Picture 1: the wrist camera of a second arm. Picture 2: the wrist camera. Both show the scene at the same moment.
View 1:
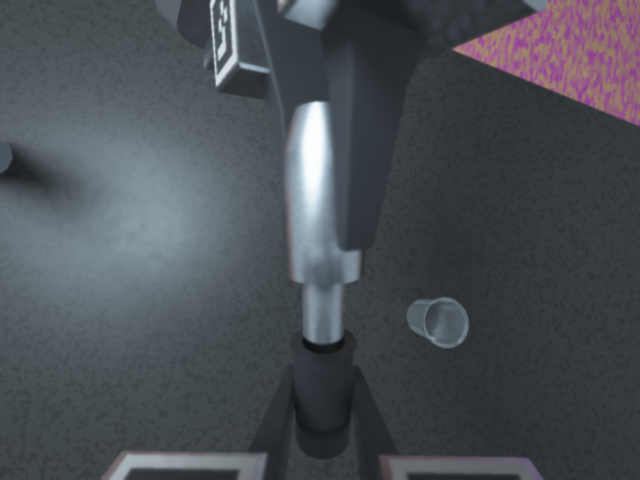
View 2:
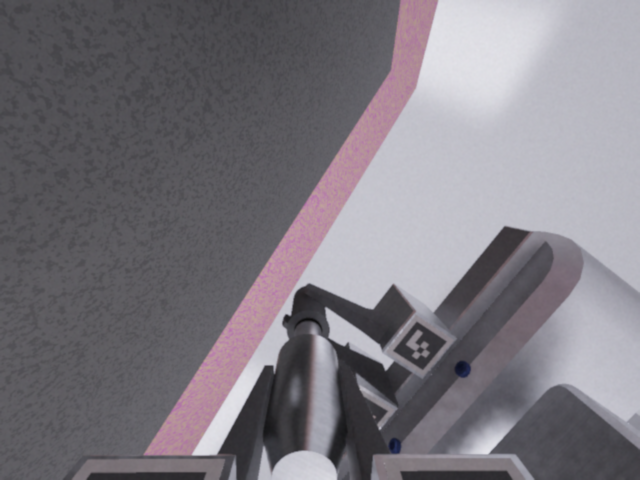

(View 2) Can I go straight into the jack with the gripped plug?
Yes. It's lined up and straight, so slide it straight in.
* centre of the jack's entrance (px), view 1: (323, 341)
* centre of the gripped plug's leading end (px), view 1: (323, 337)
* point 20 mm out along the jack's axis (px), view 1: (323, 243)
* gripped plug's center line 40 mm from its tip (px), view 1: (324, 122)
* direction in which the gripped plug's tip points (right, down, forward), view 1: [0.00, 0.98, 0.21]
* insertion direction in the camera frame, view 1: [0.00, 0.98, 0.22]
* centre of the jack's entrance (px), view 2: (308, 330)
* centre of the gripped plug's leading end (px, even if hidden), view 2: (307, 331)
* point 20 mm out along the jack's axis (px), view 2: (307, 375)
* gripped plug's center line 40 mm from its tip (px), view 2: (304, 464)
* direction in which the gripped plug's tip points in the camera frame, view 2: [-0.03, -0.20, 0.98]
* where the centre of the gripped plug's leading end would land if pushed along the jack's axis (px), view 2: (308, 330)
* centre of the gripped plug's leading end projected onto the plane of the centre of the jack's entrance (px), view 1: (323, 340)
